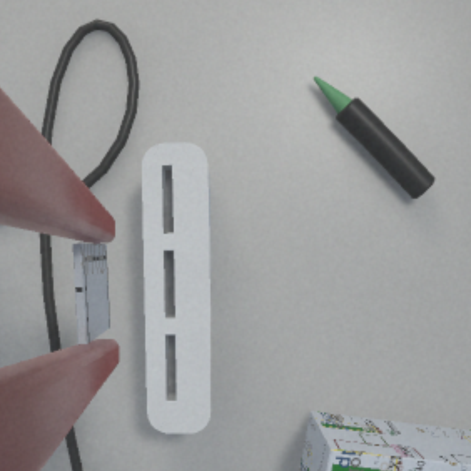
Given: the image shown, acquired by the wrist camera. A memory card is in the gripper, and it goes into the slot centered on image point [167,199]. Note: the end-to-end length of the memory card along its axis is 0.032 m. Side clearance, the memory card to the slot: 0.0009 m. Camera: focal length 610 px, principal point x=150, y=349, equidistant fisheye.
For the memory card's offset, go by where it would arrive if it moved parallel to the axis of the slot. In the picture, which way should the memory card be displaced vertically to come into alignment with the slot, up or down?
Up
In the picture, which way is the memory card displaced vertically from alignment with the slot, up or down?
Down
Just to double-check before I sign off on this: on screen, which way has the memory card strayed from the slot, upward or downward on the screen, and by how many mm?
Downward, 29.4 mm
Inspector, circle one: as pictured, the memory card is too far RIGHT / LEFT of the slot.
Left
